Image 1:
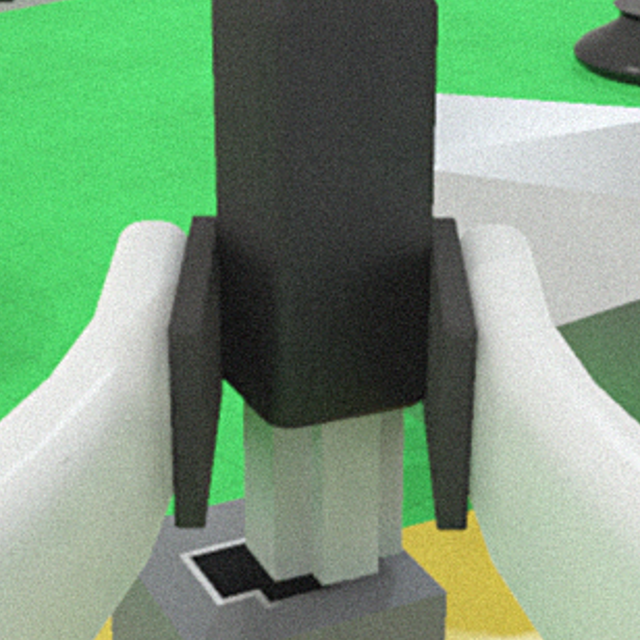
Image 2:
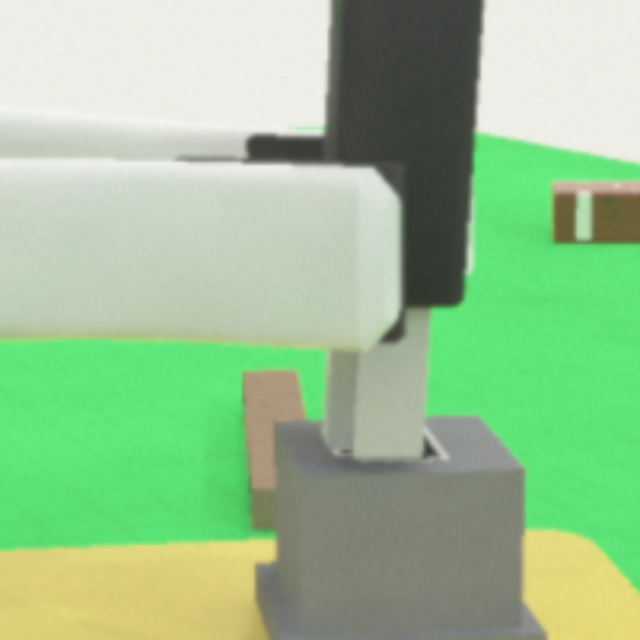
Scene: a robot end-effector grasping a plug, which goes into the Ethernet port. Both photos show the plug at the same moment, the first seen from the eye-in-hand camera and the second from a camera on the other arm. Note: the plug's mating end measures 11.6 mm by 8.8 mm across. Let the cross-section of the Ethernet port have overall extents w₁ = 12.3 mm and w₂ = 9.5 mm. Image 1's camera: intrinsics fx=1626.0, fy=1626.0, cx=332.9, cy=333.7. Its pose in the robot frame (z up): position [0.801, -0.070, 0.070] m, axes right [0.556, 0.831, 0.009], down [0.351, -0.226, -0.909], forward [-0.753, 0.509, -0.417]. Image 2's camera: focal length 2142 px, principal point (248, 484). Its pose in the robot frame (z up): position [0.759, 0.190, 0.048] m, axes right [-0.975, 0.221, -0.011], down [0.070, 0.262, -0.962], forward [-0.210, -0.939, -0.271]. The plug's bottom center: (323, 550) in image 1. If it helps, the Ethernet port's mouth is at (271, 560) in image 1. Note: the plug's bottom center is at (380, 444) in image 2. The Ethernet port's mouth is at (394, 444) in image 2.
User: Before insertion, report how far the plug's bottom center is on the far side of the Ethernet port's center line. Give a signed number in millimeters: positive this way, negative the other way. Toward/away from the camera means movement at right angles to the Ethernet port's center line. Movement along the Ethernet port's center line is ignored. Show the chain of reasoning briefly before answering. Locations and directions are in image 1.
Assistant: Image 1: bottom at (323, 550), Ethernet port at (271, 560)
Image 2: bottom at (380, 444), Ethernet port at (394, 444)
Let g be the gap along the axis, d the offset away from image 1's camera, and s the offset to the right in image 1
s ≈ 4.4 mm
In image 1 it looks 0.8 mm out along the axis: 0.84 g + 0.54 d - 0.01 s = 0.8
In image 2 it looks -1.4 mm across the axis (right is positive): 0.96 d - 0.27 s = -1.4
Solving: g = 1.1 mm, d = -0.2 mm
So: -0.2

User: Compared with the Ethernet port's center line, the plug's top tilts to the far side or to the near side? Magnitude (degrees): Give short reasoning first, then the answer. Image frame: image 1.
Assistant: If it were straight, the plug would be seen about 58° from end-on
It's seen about 61° from end-on
Its top leans 61 - 58 = 3° to the far side, so its bottom points to the near side
So: Far side, 3°

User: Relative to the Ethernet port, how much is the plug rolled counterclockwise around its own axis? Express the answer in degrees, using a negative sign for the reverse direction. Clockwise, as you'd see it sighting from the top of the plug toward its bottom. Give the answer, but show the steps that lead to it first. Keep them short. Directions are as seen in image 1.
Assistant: Across its bottom, its midline runs from (260, 564) to (384, 537)
Matched to the Ethernet port, that would run from (261, 566) to (383, 535)
So it's rolled about 3° clockwise
So: -3
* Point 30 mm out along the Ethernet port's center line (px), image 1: (268, 232)
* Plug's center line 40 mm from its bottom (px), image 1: (323, 88)
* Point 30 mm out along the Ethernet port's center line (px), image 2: (397, 142)
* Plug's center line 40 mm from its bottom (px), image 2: (404, 27)
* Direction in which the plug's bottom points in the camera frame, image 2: [-0.04, 0.96, 0.28]
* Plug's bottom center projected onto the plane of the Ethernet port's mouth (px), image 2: (380, 454)
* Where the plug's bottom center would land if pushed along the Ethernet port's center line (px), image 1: (323, 561)
